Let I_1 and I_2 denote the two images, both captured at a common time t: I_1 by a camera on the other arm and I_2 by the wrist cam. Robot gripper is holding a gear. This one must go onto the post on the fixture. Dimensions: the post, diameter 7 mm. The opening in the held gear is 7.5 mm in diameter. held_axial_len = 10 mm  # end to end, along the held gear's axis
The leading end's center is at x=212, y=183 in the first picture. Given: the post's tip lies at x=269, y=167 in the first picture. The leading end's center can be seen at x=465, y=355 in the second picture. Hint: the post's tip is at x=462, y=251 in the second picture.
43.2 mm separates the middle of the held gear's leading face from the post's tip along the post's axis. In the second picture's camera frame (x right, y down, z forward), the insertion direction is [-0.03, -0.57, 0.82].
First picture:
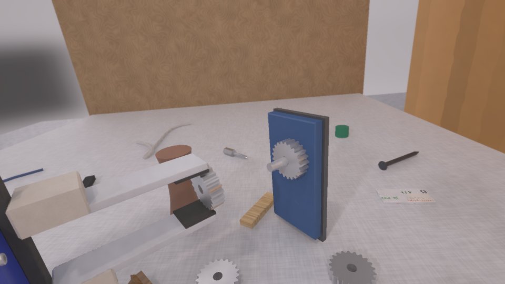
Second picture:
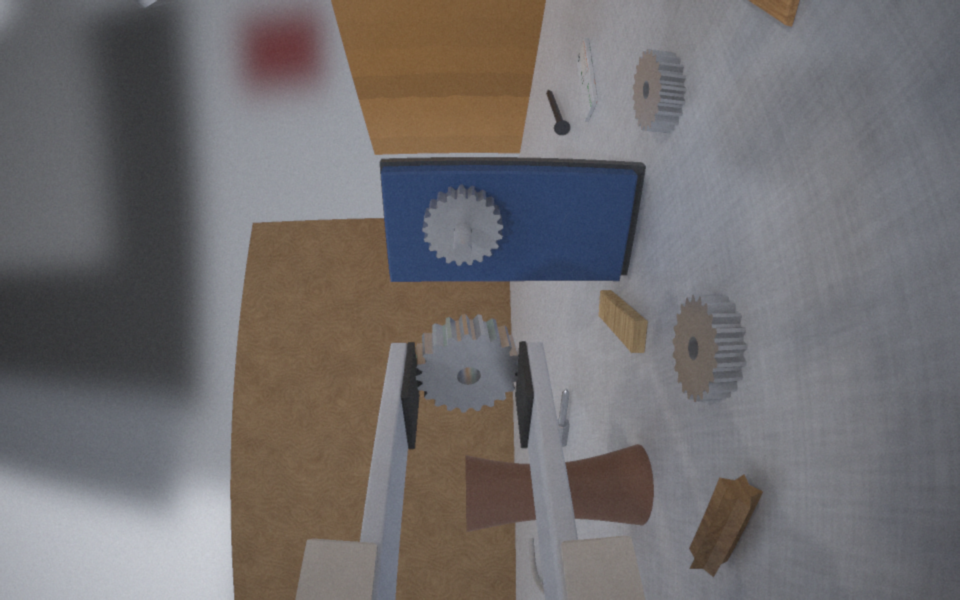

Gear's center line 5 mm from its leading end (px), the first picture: x=206, y=186
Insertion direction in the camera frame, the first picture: [0.79, -0.28, 0.55]
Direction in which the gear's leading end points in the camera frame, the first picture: [0.78, -0.36, 0.51]
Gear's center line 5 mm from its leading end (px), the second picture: x=467, y=365
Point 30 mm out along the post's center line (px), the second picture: x=462, y=296
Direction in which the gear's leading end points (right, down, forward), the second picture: [-0.11, -0.57, 0.82]
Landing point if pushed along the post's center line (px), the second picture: x=465, y=282
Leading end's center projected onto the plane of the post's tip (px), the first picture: x=258, y=163

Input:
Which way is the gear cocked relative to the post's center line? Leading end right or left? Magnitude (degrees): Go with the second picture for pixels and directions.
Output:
5 degrees left

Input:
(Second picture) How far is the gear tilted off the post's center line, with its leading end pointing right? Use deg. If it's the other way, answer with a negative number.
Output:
-5

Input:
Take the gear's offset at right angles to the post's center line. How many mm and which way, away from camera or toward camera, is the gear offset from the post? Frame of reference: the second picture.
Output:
14.0 mm away from the camera.

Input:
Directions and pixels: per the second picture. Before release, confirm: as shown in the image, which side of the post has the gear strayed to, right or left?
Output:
Right

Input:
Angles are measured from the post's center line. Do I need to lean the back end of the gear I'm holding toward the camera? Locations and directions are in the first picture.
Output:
Yes.

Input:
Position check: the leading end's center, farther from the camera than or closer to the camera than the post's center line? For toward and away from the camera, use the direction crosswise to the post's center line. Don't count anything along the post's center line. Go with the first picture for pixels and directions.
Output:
Farther
